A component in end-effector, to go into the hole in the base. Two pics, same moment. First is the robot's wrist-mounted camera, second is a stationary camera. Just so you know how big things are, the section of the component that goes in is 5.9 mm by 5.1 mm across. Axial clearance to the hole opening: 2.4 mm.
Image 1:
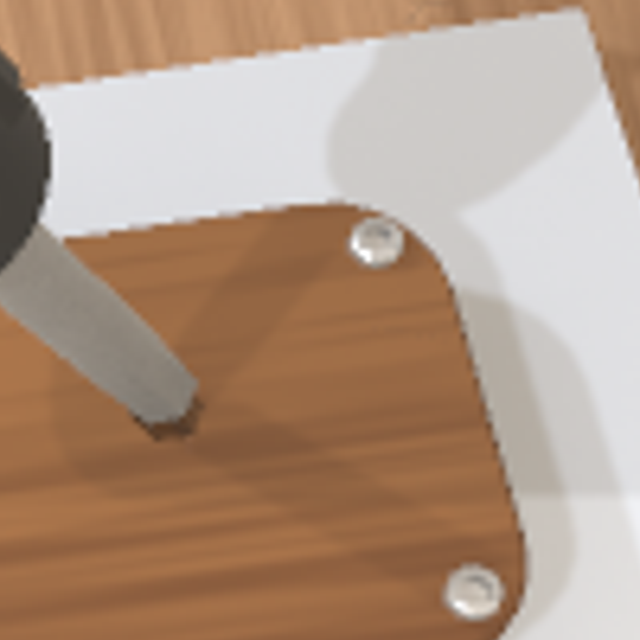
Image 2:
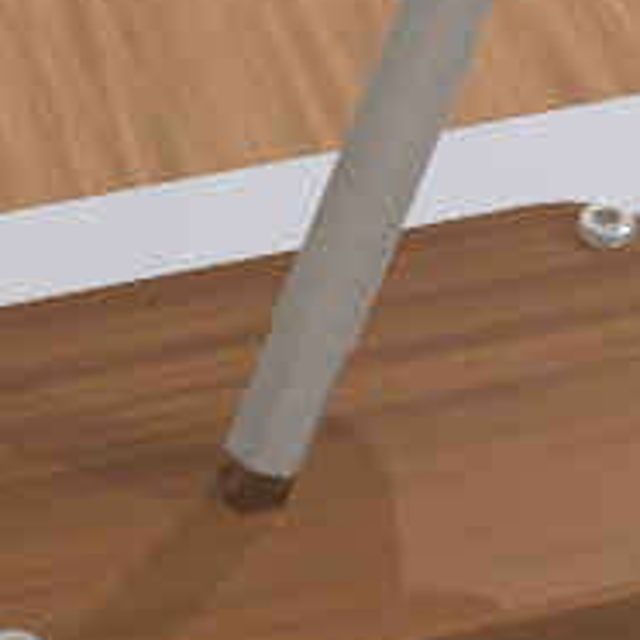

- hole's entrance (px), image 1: (167, 409)
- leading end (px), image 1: (163, 391)
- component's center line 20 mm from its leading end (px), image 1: (90, 327)
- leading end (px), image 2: (261, 461)
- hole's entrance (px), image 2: (252, 486)
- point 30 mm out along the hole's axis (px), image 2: (241, 135)
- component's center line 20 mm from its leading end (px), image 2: (365, 204)
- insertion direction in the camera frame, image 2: [-0.02, 0.81, 0.59]
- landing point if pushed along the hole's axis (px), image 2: (262, 488)
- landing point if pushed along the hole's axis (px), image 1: (158, 406)

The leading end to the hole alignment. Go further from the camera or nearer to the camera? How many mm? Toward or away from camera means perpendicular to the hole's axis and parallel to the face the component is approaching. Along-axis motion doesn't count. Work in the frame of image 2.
0 mm

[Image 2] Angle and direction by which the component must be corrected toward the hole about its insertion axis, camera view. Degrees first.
5.8° counterclockwise

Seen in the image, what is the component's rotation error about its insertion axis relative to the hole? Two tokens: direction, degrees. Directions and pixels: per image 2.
clockwise 5.8

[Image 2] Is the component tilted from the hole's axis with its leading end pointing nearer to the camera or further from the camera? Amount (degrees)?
17.2° nearer

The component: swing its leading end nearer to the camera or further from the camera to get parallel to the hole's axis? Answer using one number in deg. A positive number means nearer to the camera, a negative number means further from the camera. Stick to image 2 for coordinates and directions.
-17.2

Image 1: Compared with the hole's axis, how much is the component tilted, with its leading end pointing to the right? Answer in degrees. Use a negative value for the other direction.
18.7

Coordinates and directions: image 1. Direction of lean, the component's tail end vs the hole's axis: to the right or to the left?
left
